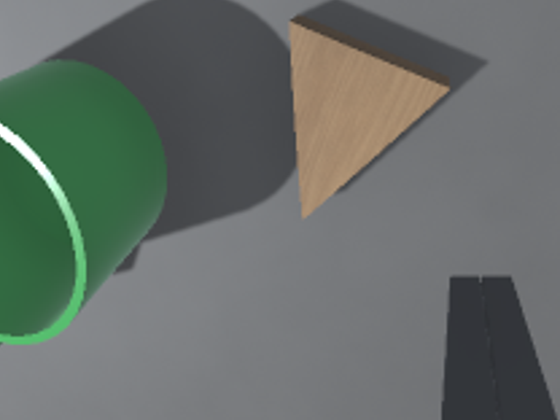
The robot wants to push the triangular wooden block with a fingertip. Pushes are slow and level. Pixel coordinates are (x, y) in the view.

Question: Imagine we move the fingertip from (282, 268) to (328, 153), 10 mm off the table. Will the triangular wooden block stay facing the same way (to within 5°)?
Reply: Yes
